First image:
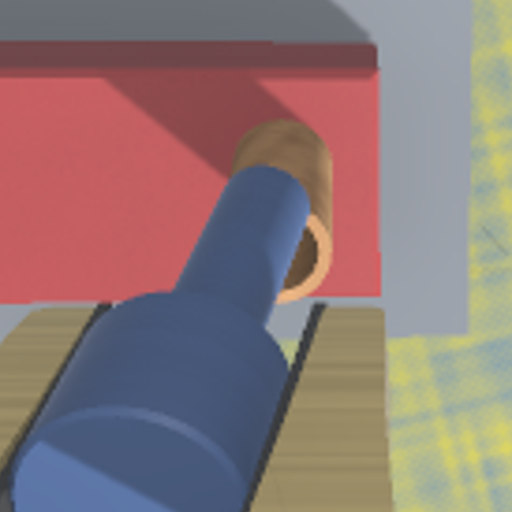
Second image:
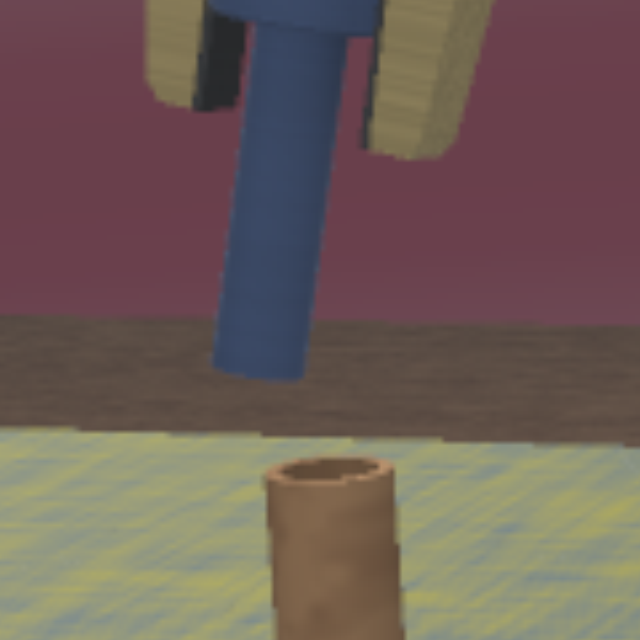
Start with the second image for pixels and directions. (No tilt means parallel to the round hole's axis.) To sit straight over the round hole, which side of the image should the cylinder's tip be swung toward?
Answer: Right
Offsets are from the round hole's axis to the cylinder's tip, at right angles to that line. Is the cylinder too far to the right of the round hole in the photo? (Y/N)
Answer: N
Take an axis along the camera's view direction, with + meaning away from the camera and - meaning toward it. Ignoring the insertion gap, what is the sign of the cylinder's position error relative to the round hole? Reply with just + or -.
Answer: -
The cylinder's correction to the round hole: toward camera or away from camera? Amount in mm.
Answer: Away from camera, 7.5 mm.
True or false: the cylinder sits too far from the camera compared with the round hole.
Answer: False
